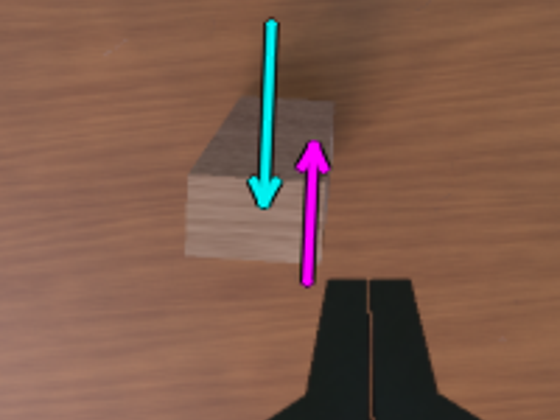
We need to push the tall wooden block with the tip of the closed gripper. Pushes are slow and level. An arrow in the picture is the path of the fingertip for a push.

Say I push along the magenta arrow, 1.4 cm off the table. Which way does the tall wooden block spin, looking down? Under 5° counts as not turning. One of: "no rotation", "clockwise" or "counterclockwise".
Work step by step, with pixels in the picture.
The push goes from [307, 282] to [314, 145].
In the picture, it goes mostly up.
The center of mass is at [273, 165]. Projected to the push's height, it's at [284, 135].
The push's line passes right of the center of mass.
Pushing up, right of the center of mass, turns it counterclockwise.
Answer: counterclockwise
